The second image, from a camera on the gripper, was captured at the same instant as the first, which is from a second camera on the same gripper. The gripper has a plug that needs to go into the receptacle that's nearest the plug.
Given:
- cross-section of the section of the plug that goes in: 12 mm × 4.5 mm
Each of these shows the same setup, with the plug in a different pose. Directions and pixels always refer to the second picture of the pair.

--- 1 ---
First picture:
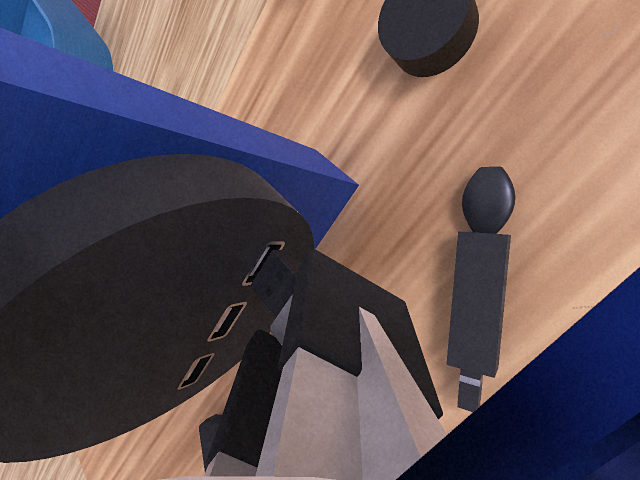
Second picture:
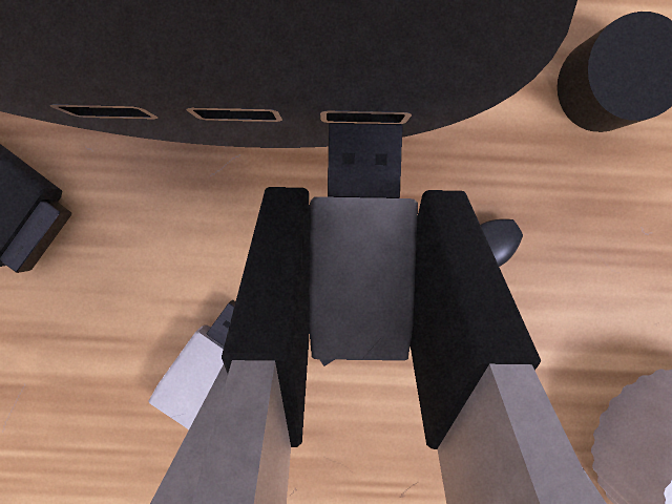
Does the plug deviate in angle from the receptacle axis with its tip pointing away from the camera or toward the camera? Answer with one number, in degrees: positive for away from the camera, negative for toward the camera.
0

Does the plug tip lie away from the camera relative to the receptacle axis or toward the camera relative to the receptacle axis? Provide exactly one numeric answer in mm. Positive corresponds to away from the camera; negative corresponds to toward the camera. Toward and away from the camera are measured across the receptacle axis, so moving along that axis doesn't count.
0.0
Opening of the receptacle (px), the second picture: (364, 117)

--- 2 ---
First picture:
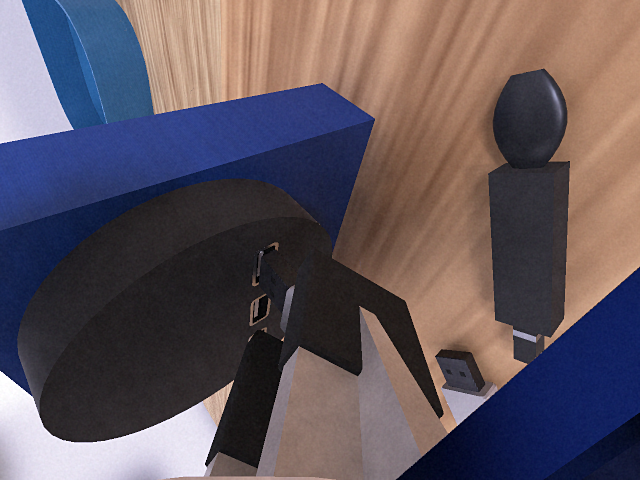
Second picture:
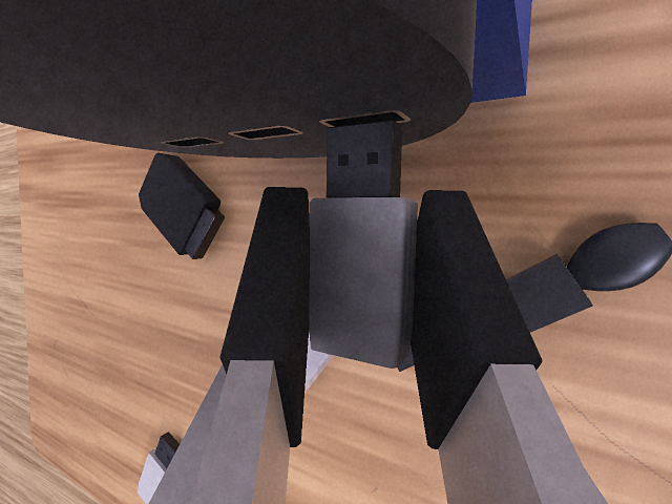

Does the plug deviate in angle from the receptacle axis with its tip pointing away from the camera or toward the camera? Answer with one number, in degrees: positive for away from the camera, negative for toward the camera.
0

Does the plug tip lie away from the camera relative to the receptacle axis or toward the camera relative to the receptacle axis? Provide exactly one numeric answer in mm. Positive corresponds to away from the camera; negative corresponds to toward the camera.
-0.2
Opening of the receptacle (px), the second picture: (364, 120)
